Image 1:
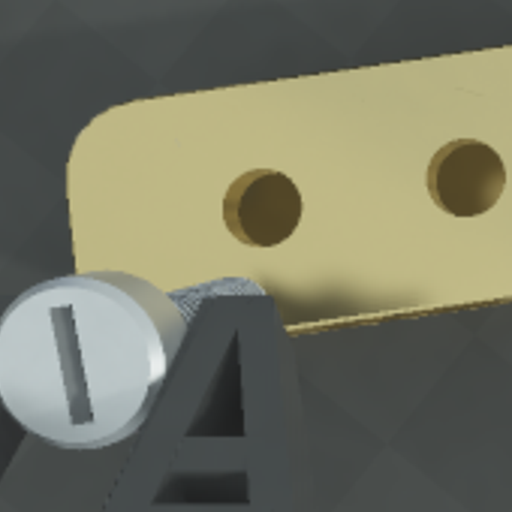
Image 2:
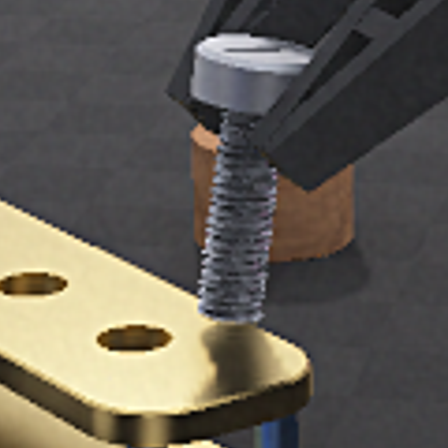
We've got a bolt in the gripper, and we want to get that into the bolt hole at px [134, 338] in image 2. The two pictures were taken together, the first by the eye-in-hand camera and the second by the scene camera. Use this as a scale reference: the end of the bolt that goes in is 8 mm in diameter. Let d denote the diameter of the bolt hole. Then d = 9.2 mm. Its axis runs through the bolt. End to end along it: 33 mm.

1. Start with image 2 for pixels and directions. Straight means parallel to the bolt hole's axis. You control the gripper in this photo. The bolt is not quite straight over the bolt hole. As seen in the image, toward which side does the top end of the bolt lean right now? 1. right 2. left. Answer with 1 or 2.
1

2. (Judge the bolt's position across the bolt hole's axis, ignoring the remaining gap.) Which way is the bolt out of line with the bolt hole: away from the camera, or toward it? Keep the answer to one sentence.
It is out of line away from the camera.

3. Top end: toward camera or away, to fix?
toward

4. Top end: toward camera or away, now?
away

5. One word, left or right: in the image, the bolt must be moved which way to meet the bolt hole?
left
